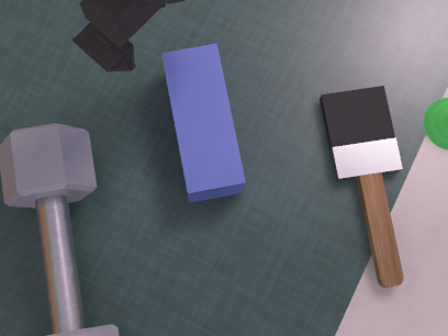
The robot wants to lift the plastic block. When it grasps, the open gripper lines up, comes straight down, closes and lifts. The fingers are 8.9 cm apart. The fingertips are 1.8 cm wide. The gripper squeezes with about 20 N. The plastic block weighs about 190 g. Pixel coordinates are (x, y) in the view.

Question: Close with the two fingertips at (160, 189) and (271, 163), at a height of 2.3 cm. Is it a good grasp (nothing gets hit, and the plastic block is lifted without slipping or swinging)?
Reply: Yes
